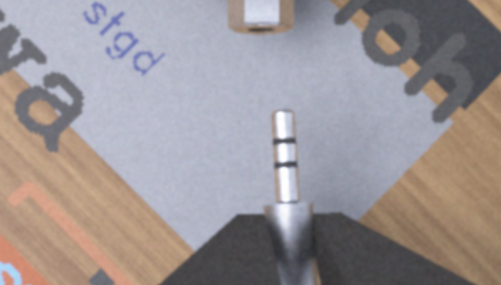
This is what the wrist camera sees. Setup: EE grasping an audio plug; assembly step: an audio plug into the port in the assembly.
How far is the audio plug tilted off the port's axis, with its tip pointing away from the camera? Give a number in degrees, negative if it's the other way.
0
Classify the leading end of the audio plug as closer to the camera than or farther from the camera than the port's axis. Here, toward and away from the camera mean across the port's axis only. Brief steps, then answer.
Tip at [282, 110], port at [261, 29]
Gap along the axis ≈ 12.8 mm
Pushed straight in, it lands at [281, 25]
Its miss has a component of 3.8 px closer to the camera
Scale that way ≈ 1.17 px/mm
Offset = 3.8 / 1.17 = 3.2 mm
Answer: closer
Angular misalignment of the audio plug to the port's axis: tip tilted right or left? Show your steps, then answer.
Tip at [282, 110]
20 mm back along its center line: [290, 245]
If it were straight, that would be at [284, 245]
The difference has a component of 5.7 px right
At about 6.81 px/mm, that's 5.7 / 6.81 = 0.8 mm
Its tail end leans asin(0.8 / 20) = 2° that way, so its tip points left
Answer: left
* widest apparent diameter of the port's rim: 27 px
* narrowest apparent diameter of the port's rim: 5 px
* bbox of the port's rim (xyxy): [247, 27, 274, 31]
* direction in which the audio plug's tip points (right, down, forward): [-0.06, -0.99, 0.11]
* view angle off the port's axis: 80°
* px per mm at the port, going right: 6.6
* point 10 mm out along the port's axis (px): [262, 94]
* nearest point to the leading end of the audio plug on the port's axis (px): [262, 112]
